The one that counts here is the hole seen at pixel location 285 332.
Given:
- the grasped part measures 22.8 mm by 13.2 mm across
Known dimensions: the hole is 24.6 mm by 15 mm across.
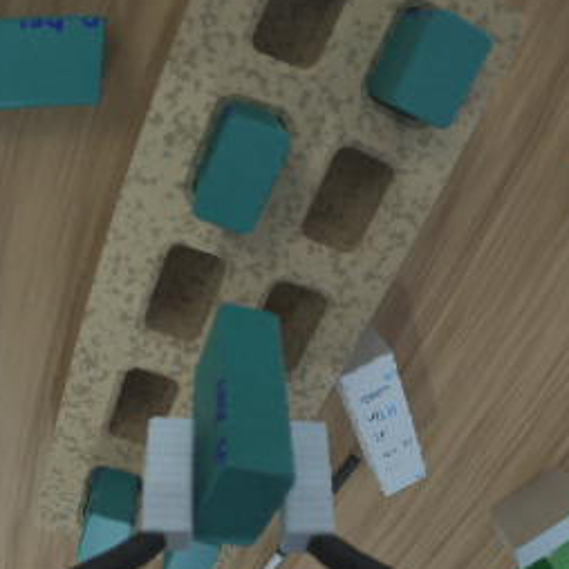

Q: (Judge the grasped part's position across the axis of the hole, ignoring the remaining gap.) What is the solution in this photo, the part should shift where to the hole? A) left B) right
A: B
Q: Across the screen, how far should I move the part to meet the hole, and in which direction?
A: 12.1 mm to the right
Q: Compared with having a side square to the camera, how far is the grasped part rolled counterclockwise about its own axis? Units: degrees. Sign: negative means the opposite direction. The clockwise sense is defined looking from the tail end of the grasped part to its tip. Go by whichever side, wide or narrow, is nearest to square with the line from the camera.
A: -19
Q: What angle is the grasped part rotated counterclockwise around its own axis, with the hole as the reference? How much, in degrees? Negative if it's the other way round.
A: 3
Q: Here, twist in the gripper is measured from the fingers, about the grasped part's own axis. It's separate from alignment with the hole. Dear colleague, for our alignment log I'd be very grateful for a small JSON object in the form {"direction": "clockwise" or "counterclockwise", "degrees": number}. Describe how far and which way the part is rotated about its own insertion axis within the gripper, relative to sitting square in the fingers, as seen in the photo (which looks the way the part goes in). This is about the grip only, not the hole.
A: {"direction": "clockwise", "degrees": 15}
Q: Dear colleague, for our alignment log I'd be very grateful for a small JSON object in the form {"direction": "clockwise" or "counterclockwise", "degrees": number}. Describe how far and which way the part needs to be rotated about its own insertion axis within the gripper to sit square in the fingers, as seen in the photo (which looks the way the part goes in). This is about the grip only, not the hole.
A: {"direction": "counterclockwise", "degrees": 15}
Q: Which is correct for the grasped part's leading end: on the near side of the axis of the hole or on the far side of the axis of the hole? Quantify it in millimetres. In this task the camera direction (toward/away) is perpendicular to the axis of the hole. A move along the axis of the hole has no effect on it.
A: Near side, 8.3 mm
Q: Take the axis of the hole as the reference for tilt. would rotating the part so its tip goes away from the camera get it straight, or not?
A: yes
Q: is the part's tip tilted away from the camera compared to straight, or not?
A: no
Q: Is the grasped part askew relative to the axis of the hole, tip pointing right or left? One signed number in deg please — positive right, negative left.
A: 1
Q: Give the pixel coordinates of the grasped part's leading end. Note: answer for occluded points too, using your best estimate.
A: (234, 347)
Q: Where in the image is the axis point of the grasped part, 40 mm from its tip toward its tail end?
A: (238, 496)
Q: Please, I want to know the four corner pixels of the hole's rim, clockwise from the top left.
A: (277, 280), (333, 301), (292, 379), (239, 362)
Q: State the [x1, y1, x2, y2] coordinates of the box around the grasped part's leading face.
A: [194, 301, 278, 387]
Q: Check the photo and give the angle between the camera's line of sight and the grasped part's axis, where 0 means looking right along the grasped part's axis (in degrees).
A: 39°
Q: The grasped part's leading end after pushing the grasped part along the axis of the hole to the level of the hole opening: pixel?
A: (233, 307)
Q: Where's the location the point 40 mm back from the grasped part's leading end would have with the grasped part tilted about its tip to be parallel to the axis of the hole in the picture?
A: (238, 466)
